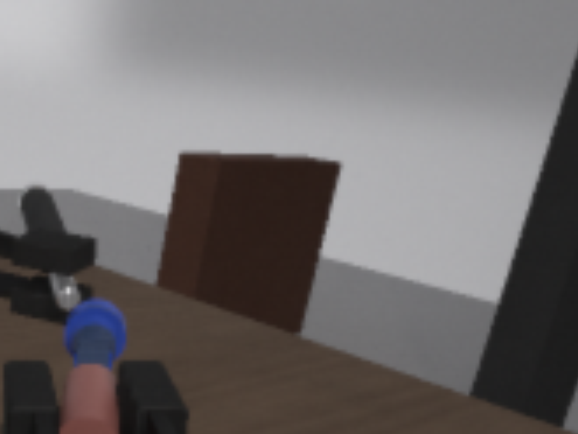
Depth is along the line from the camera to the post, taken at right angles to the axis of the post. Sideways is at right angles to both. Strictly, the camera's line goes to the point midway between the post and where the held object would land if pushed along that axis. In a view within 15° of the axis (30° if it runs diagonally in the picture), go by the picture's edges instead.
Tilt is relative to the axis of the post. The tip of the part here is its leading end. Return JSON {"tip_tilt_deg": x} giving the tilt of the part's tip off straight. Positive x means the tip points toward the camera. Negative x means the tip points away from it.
{"tip_tilt_deg": -9.3}
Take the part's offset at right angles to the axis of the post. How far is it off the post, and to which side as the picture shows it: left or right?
4.7 mm to the right
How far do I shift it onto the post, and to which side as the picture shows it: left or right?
4.7 mm to the left
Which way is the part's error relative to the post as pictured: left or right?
Right
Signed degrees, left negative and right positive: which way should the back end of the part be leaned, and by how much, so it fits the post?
+6.4°
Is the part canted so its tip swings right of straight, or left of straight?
Right
